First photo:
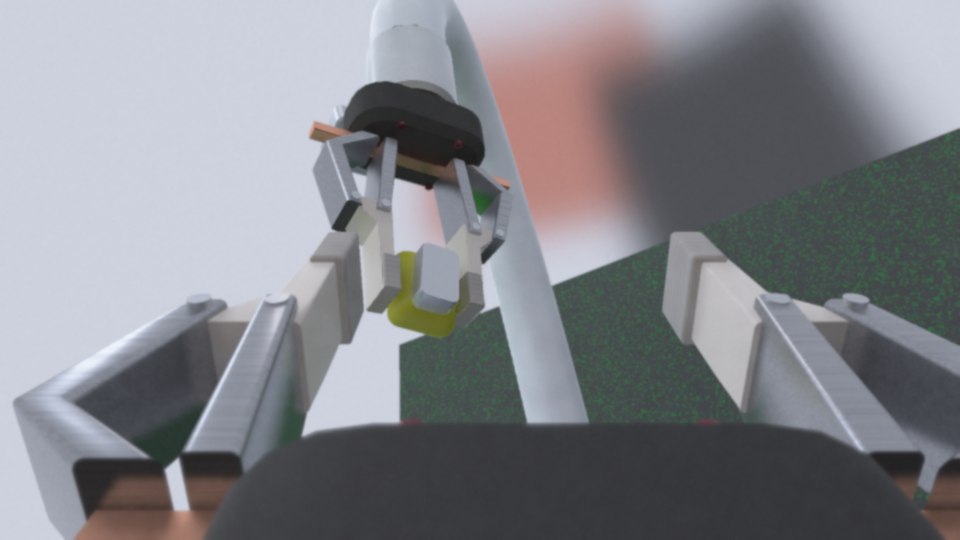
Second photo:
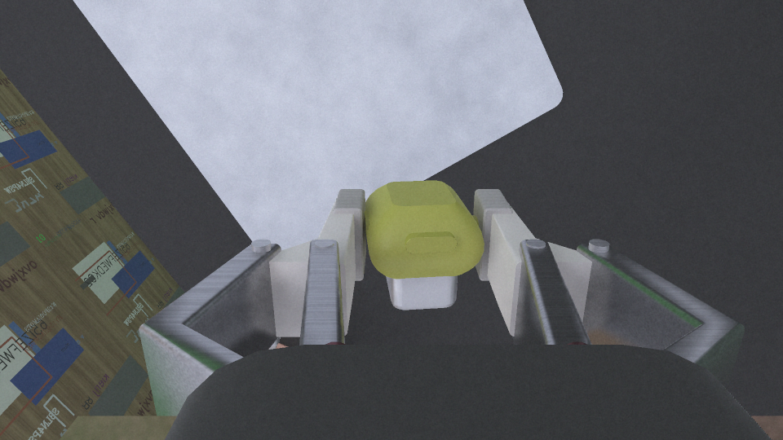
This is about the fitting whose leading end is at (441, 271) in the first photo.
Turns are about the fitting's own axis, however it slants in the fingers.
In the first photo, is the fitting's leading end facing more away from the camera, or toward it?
toward
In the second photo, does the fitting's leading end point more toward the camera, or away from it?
away
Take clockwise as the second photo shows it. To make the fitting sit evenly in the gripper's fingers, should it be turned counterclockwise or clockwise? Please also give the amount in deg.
clockwise, 6 deg
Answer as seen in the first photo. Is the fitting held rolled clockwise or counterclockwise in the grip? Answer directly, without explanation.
clockwise
